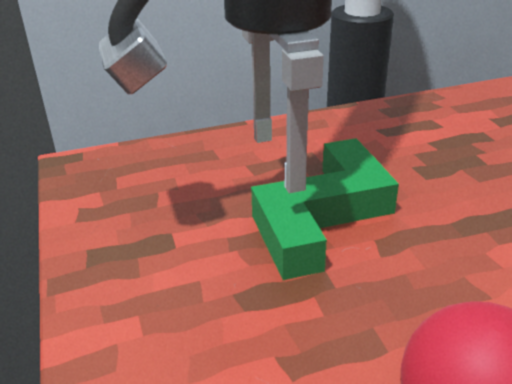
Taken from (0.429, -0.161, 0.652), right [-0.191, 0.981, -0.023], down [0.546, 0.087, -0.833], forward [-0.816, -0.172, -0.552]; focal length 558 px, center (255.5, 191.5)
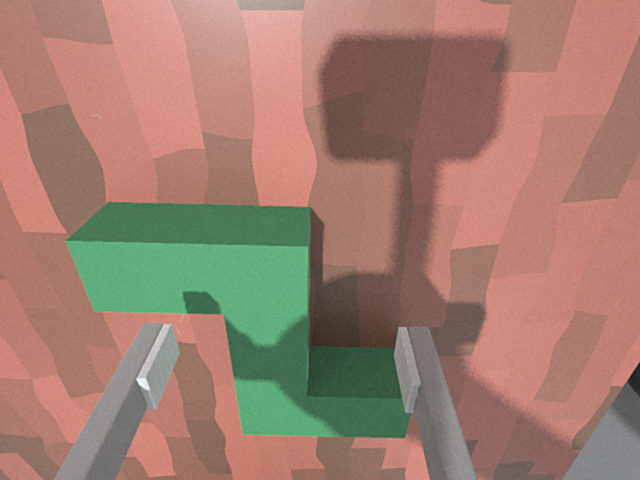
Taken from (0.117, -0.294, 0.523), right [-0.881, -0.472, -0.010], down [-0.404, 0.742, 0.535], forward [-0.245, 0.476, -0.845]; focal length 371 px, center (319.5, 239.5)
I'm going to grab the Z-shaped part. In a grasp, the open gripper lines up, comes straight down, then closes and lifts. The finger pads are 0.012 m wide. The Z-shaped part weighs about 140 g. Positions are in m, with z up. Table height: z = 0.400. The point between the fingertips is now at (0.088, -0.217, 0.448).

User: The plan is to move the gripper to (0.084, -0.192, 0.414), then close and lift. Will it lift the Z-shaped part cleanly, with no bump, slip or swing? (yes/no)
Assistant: yes

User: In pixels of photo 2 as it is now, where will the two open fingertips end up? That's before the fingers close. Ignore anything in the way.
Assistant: (195, 314) and (354, 317)
